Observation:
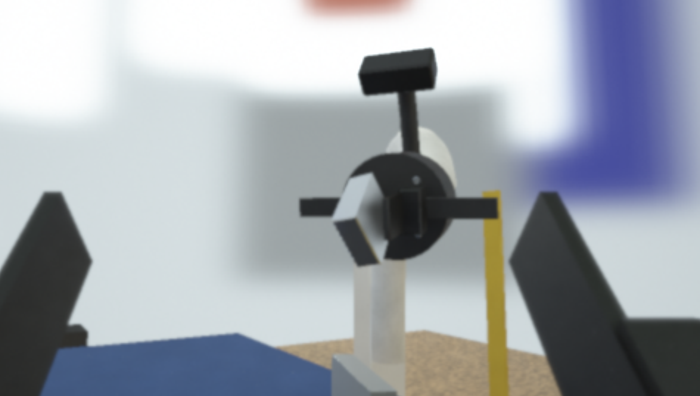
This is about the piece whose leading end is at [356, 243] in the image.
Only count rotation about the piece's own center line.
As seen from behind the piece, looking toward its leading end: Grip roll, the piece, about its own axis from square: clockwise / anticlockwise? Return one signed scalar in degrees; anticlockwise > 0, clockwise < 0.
-13
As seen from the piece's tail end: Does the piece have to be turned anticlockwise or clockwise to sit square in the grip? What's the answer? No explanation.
Anticlockwise
